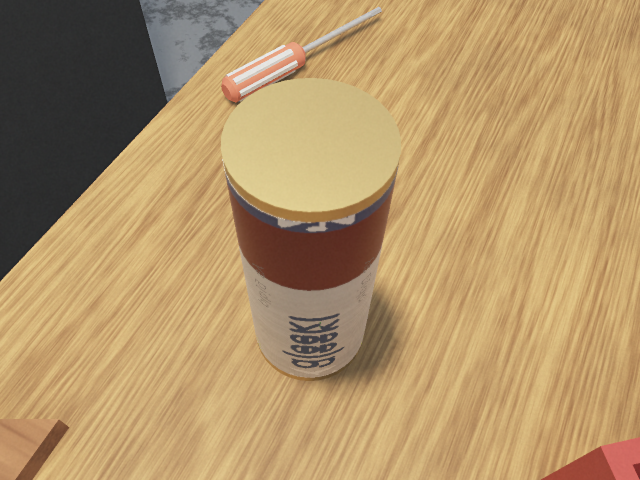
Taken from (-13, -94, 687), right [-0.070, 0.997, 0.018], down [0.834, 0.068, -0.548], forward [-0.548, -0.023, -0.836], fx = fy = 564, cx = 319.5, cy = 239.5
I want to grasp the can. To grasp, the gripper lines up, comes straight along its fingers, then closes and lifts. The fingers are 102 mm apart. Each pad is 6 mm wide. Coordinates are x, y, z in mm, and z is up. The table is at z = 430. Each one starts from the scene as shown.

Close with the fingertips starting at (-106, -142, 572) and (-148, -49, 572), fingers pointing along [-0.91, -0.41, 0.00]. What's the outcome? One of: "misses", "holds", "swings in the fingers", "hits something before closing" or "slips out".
misses

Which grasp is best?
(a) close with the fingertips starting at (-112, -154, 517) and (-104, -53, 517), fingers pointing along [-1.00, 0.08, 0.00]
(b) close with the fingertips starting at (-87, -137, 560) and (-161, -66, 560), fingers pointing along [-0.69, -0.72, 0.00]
(b)

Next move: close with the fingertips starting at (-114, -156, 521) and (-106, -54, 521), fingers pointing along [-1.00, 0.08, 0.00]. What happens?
It slips out as the fingers close.
